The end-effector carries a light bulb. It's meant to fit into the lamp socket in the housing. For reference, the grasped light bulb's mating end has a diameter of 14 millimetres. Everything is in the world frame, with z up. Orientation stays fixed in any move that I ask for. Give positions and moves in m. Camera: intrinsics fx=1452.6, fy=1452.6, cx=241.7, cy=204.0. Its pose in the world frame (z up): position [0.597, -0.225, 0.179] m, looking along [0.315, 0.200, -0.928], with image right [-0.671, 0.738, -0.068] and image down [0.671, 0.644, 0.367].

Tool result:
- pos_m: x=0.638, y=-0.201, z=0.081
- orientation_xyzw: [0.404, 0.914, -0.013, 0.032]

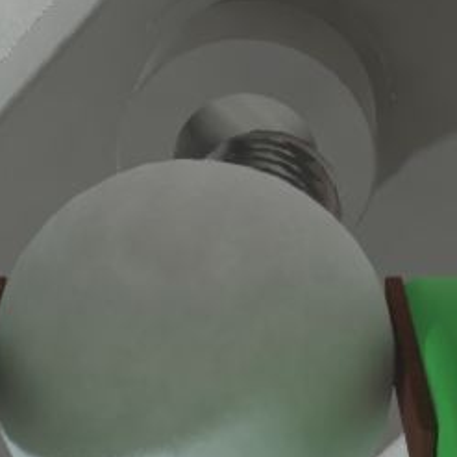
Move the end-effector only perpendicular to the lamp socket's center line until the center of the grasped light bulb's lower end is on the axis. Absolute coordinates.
x=0.642, y=-0.201, z=0.081
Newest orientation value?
[0.404, 0.914, -0.013, 0.032]
